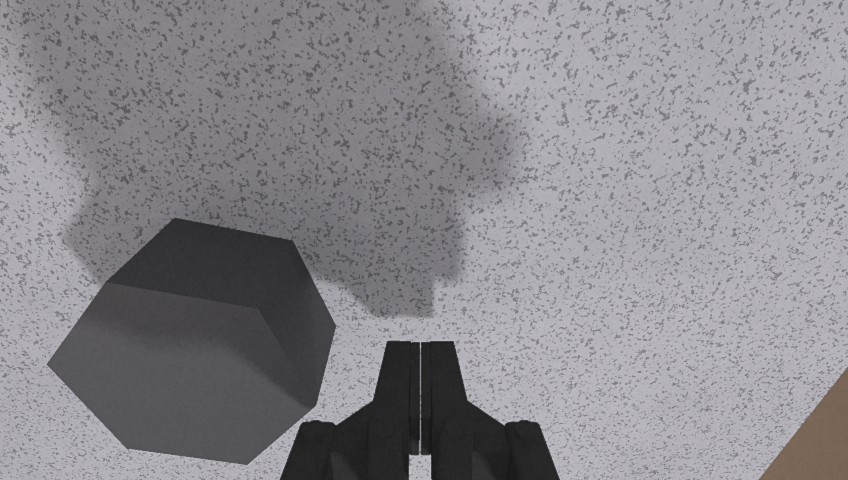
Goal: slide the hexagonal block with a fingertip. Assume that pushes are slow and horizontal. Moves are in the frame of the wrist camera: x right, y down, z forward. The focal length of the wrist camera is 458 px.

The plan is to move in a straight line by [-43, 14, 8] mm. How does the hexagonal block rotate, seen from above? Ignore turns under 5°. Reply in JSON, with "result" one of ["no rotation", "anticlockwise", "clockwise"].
{"result": "clockwise"}

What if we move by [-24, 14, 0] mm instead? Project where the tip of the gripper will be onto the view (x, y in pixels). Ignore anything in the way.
[337, 410]

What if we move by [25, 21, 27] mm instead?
[492, 399]

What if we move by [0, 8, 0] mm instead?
[420, 389]

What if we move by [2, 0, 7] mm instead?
[426, 353]

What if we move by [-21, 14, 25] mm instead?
[359, 380]
